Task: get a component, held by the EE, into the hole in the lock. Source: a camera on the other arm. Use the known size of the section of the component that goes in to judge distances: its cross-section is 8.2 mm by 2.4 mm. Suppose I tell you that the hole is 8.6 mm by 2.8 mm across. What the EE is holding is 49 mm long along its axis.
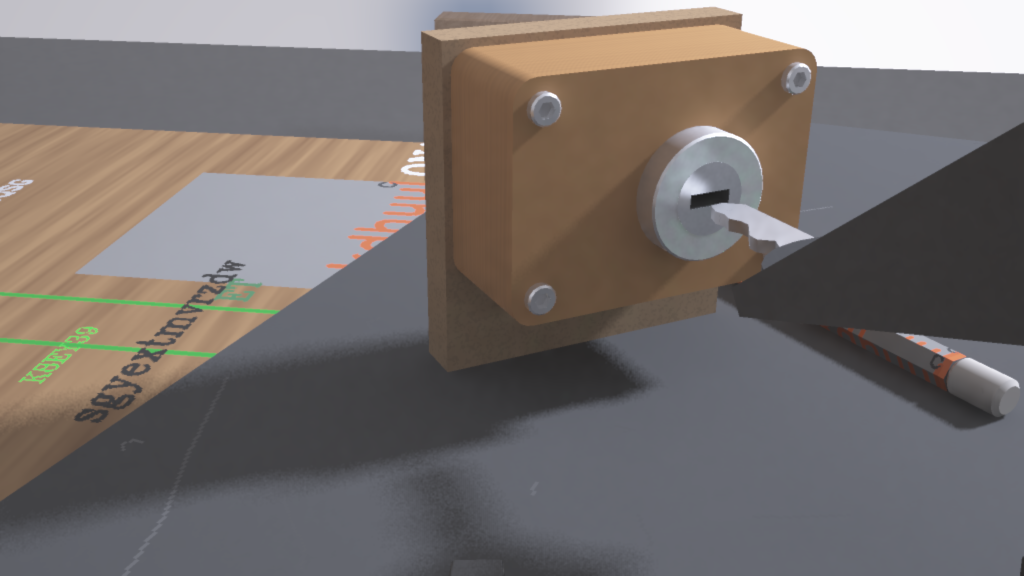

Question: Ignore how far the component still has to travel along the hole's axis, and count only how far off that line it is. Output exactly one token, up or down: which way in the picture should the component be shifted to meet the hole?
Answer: up
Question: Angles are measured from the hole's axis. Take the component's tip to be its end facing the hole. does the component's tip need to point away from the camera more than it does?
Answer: no
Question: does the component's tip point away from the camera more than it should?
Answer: yes
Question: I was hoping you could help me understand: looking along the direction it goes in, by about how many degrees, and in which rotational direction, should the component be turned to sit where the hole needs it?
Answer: 4° clockwise
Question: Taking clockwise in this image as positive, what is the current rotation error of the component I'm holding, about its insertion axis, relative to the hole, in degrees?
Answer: -4°
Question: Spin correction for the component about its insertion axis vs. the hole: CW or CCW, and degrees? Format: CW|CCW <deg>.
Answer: CW 4
